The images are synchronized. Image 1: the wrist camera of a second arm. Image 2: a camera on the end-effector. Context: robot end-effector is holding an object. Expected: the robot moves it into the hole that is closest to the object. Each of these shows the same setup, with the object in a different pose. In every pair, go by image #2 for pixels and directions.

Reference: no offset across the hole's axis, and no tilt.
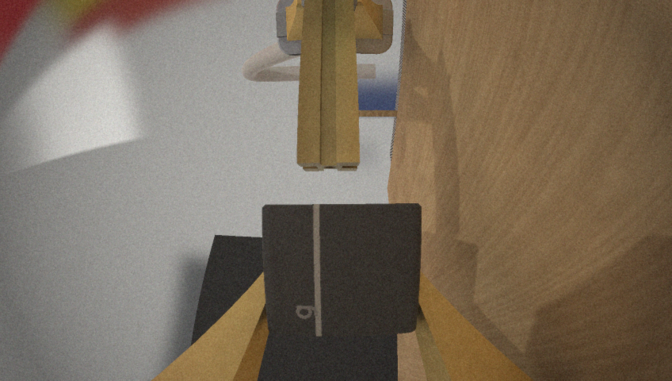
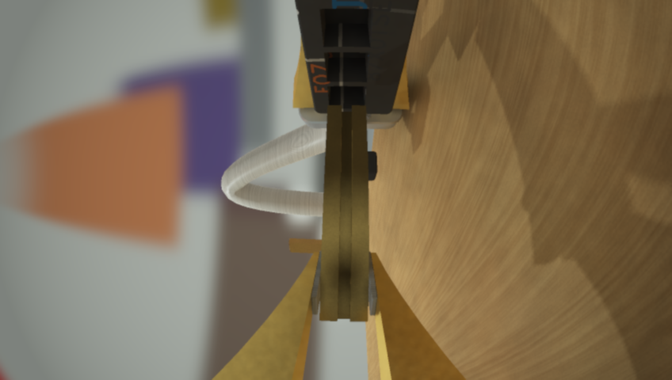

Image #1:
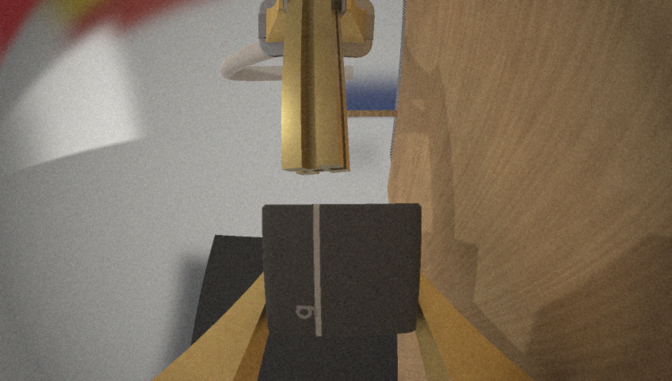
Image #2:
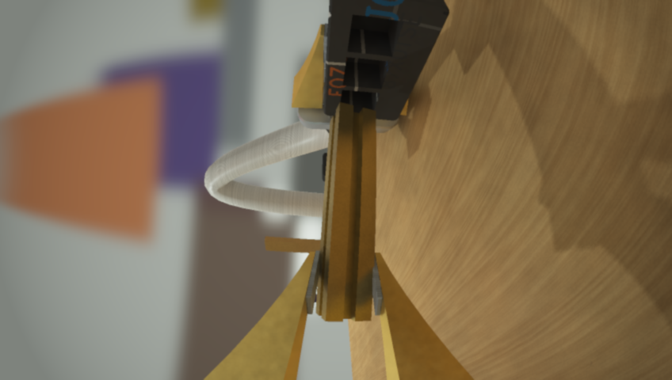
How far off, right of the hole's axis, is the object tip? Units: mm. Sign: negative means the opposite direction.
-3.8
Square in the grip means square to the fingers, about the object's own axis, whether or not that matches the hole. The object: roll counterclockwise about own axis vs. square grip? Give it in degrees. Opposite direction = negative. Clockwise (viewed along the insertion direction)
-18
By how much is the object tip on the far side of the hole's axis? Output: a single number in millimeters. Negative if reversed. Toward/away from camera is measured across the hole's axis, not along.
-3.3
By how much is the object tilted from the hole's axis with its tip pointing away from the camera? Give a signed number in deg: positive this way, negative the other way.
0
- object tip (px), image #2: (352, 116)

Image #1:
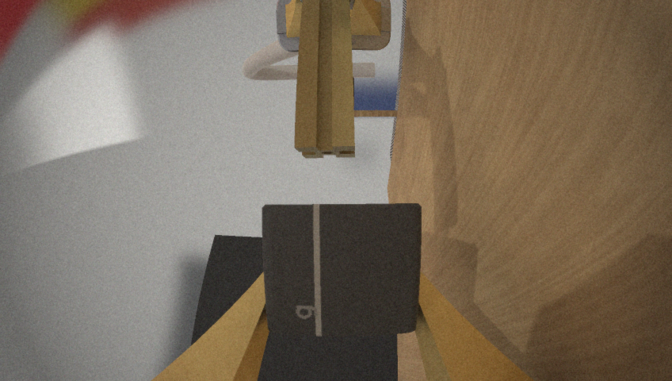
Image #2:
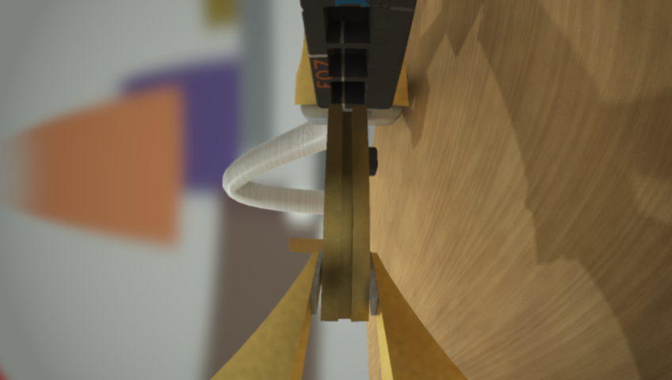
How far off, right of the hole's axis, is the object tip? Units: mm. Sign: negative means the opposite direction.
-0.9
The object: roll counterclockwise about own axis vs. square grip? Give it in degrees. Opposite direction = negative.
-3
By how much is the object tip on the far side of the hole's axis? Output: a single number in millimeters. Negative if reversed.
-2.3
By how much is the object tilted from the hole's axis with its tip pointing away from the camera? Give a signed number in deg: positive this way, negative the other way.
0
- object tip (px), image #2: (346, 116)
